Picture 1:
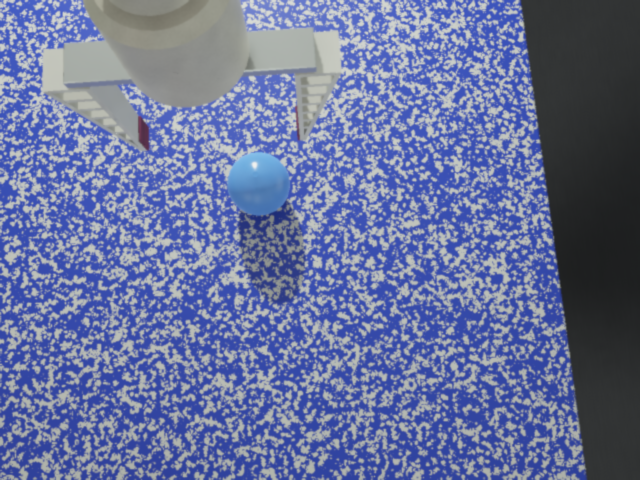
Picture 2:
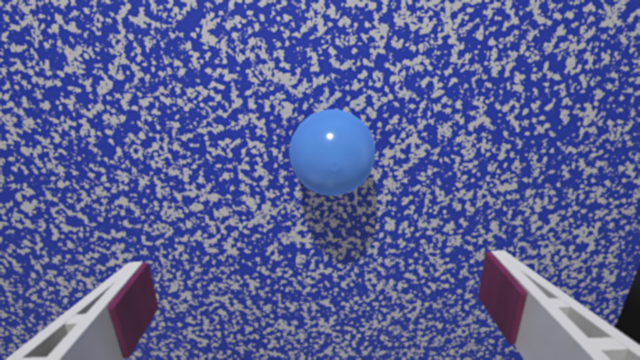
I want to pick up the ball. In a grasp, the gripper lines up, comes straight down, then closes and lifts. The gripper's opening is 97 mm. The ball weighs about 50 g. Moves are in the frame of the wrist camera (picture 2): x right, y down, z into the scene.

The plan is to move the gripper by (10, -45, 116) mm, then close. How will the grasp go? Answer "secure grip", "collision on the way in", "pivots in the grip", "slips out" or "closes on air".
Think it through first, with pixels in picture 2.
Open fingertips: (258, 157) and (410, 153)
Their height above the table: 25 mm
Way in: clear.
The fingers overlap it by 29 mm from their tips.
Width at the pads: 53 mm
Once gripped, the pads press on it head-on.
Weight: about 50 g
Center of mass: (332, 152), 2 mm horizontally from the middle of where it's gripped
The pads can hold that.
Answer: secure grip
